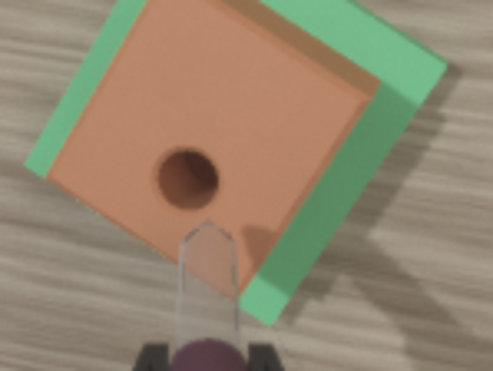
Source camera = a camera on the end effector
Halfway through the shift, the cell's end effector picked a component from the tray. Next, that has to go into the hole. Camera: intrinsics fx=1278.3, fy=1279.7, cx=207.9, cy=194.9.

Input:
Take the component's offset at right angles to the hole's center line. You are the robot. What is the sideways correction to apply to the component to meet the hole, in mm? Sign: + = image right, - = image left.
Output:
-6.8 mm
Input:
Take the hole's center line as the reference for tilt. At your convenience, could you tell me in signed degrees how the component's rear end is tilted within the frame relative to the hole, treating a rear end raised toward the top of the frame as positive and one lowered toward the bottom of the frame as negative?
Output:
-14.0°
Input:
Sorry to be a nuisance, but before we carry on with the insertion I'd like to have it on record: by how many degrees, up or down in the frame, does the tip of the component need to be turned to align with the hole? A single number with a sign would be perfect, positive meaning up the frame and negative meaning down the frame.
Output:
-14.0°
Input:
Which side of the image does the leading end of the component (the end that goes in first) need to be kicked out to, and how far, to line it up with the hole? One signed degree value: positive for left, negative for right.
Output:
-11.4°
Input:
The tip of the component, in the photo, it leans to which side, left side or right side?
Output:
left
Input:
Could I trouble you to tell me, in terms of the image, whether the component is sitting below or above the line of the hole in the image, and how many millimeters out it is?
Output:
Below, 5.1 mm
